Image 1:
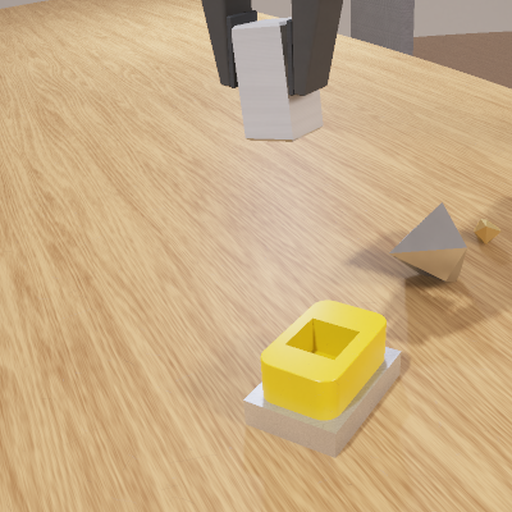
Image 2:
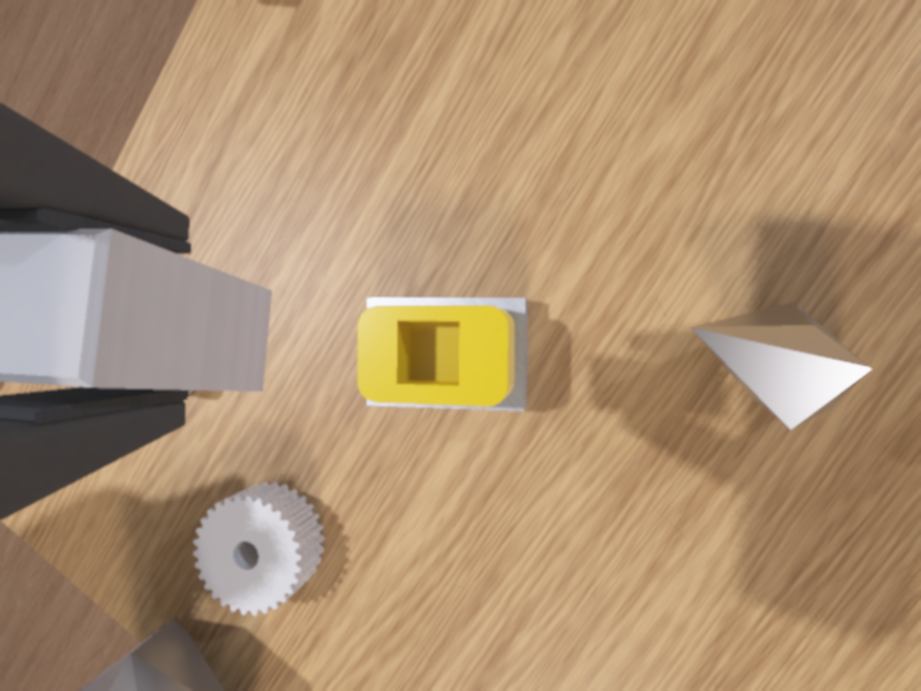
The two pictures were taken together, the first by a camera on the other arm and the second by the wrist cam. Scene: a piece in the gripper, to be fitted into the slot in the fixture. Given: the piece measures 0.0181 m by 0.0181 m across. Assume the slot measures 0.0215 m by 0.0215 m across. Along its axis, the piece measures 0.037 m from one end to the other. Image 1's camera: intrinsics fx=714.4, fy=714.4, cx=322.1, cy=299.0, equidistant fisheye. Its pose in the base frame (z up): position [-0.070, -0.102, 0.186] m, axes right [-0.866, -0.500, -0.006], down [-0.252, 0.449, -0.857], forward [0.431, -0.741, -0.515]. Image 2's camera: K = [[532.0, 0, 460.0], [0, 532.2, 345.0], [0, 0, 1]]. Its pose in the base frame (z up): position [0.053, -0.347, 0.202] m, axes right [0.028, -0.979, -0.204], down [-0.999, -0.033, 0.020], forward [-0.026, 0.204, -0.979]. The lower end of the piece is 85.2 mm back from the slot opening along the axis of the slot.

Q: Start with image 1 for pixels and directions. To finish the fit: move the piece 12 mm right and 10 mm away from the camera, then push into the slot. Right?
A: No. Tilt the piece's tail end 5.2 degrees right and 4.6 degrees toward the camera, pivoting on its tip. Then make that move, and push it straight in.
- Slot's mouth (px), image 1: (322, 338)
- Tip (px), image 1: (285, 134)
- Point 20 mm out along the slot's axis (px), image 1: (322, 293)
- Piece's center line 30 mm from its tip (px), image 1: (274, 42)
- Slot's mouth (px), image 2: (427, 352)
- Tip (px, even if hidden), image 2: (225, 339)
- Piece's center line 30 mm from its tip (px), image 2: (79, 313)
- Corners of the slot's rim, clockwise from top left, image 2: (397, 320), (459, 320), (458, 386), (396, 384)
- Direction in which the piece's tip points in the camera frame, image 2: [0.18, 0.10, 0.98]
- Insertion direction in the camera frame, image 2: [0.20, -0.02, 0.98]
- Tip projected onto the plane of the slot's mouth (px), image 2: (385, 337)
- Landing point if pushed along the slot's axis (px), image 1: (292, 354)
